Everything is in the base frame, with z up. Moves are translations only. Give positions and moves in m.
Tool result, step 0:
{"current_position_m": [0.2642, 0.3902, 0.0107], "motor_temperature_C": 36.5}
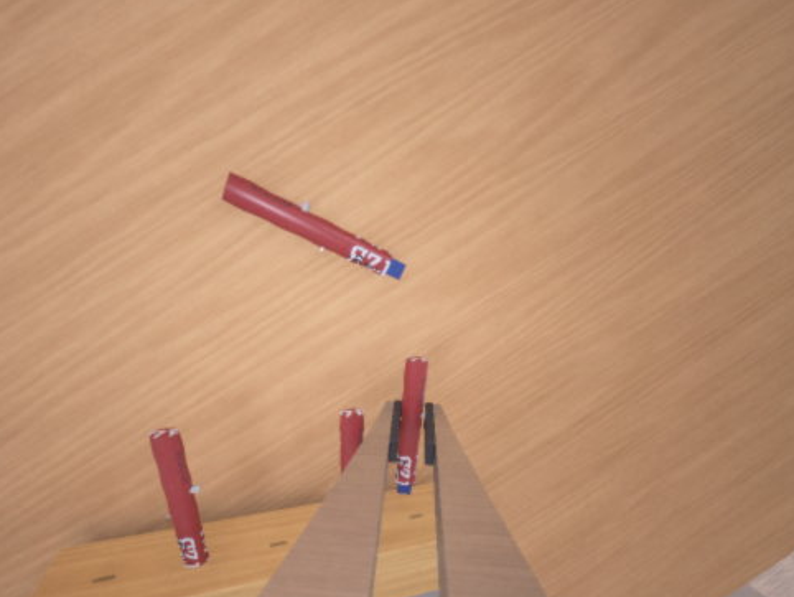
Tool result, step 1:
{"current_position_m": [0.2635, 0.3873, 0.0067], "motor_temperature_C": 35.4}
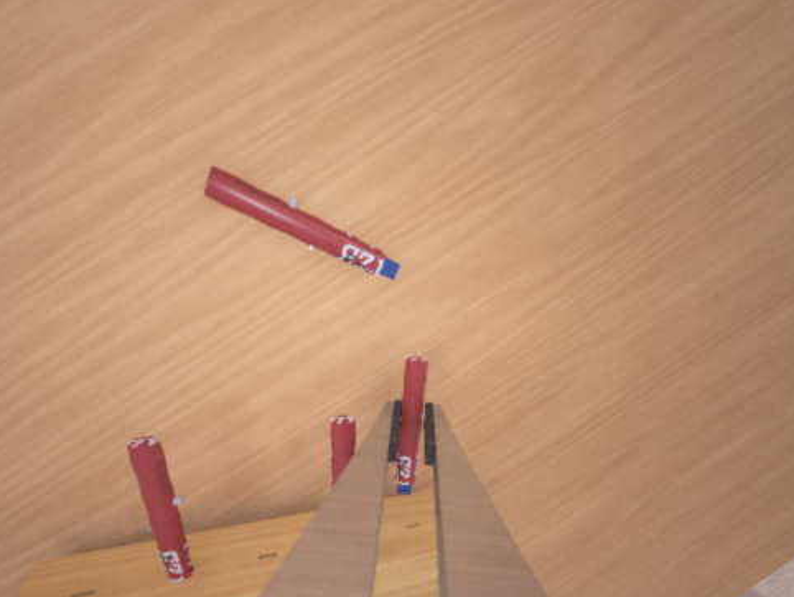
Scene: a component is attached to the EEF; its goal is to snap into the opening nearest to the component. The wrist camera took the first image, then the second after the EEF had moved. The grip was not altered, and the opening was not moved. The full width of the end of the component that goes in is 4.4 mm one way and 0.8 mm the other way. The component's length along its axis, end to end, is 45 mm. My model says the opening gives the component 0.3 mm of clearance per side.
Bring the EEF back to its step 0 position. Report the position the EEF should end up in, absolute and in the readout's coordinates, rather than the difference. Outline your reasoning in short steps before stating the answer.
Now at [0.2635, 0.3873, 0.0067]
Move by [0.0007, 0.0029, 0.0040]
x: 0.2635 + 0.0007 = 0.2642
y: 0.3873 + 0.0029 = 0.3902
z: 0.0067 + 0.0040 = 0.0107
=> [0.2642, 0.3902, 0.0107]
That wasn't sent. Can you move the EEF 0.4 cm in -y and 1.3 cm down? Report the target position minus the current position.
[0.0000, -0.0040, -0.0130]
